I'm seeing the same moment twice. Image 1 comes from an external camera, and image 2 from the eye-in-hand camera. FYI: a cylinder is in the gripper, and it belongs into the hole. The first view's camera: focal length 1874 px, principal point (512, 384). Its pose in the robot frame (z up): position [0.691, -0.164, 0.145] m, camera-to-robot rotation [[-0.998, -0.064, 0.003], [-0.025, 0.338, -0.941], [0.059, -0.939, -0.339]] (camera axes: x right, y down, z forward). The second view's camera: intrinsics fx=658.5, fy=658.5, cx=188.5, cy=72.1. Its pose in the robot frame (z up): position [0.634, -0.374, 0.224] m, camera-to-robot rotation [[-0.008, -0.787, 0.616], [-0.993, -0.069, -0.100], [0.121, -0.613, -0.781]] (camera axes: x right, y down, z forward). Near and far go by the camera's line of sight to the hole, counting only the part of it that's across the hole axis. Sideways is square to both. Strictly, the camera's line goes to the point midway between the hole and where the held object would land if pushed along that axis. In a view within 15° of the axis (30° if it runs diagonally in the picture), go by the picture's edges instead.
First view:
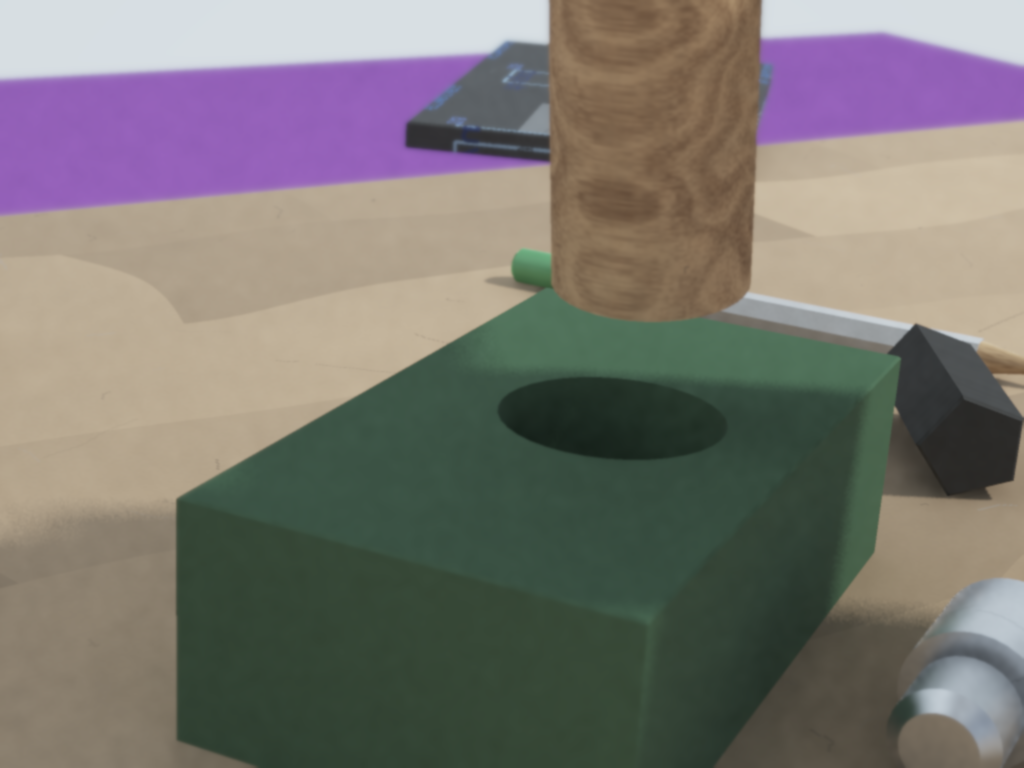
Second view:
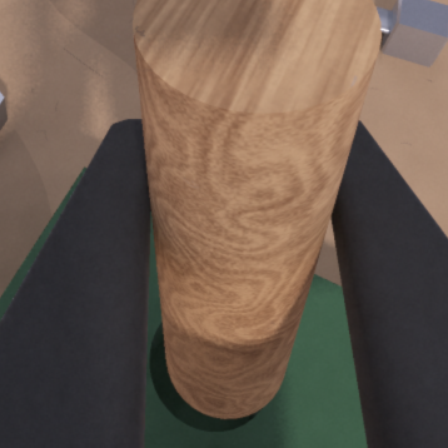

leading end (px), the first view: (650, 279)
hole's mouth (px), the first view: (612, 416)
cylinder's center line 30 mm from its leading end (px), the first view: (654, 58)
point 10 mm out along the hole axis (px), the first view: (618, 346)
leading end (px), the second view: (226, 353)
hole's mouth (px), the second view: (212, 360)
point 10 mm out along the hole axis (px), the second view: (219, 348)
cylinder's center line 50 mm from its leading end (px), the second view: (235, 242)
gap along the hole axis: 19.6 mm
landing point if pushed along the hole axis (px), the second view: (212, 376)
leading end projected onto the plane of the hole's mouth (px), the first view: (638, 418)
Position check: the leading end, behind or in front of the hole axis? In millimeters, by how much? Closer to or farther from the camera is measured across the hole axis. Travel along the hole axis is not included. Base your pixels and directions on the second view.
in front, 3.1 mm
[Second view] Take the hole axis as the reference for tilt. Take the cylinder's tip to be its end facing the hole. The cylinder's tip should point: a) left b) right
a
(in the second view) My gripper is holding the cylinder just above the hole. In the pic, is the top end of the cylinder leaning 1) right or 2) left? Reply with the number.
2
